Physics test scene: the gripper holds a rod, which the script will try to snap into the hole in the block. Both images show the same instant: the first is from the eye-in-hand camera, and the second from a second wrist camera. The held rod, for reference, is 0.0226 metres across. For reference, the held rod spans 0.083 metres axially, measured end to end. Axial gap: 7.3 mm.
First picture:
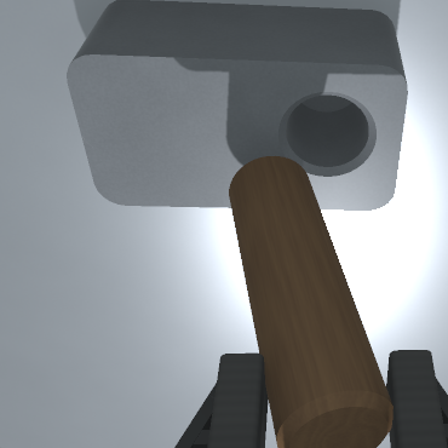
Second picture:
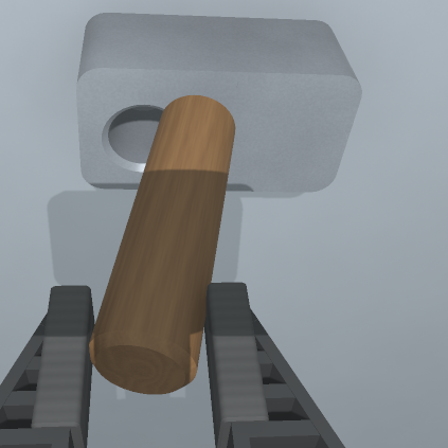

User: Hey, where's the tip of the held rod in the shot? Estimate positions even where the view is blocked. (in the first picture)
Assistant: [269, 187]
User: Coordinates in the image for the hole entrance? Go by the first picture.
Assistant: [327, 136]
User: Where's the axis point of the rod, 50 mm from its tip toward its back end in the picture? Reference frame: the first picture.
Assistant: [304, 313]
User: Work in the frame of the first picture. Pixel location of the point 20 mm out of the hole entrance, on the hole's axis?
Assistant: [328, 179]
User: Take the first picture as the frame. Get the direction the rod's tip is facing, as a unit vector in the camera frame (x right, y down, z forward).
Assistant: [-0.25, -0.63, 0.73]
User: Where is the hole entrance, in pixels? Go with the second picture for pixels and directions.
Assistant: [143, 139]
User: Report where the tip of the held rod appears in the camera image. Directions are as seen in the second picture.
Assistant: [198, 122]
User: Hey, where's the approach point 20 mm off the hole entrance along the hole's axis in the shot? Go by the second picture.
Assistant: [144, 180]
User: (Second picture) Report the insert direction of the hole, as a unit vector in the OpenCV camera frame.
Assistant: [-0.04, -0.67, 0.74]
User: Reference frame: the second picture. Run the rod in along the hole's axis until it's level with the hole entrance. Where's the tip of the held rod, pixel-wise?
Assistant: [196, 109]
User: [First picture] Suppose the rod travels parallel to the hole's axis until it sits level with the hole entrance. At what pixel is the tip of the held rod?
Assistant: [270, 172]
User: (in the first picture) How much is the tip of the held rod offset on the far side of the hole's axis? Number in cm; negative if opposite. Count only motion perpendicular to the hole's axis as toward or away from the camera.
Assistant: 1.29
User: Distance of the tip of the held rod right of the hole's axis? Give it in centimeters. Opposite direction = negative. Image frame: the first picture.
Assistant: -1.56
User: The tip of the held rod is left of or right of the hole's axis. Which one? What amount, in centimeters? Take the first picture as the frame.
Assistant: left, 1.56 cm
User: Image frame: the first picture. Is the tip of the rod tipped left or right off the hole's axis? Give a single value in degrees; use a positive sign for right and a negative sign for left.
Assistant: -12
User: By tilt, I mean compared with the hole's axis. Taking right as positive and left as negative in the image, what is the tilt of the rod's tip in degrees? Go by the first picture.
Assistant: -12°
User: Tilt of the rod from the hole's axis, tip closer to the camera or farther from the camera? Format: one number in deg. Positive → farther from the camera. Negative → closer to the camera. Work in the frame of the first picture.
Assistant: 3
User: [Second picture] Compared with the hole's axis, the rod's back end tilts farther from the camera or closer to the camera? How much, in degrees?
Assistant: farther, 1°
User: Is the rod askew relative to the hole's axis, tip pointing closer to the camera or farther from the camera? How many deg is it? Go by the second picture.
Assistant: closer, 1°
